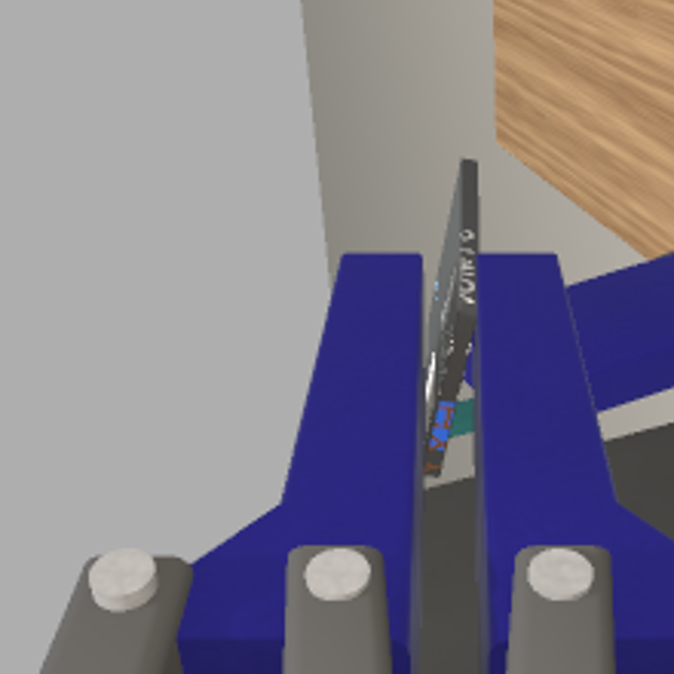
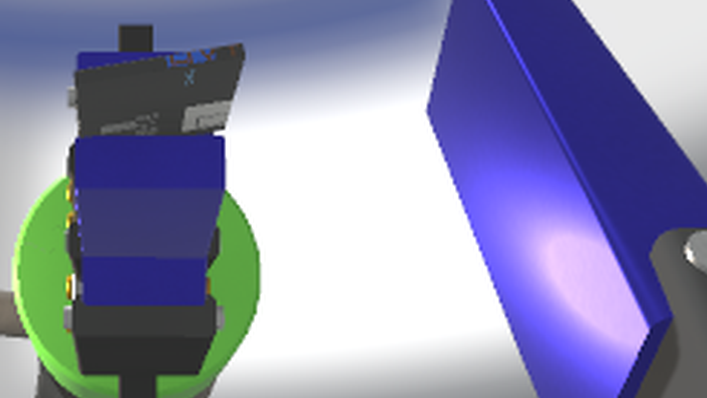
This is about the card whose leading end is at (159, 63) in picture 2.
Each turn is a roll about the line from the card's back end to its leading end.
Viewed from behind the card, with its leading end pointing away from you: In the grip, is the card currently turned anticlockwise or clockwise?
Clockwise
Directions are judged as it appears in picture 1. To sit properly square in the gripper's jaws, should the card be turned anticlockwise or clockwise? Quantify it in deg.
Anticlockwise, 10.2 degrees
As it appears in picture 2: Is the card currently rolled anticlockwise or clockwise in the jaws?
Anticlockwise
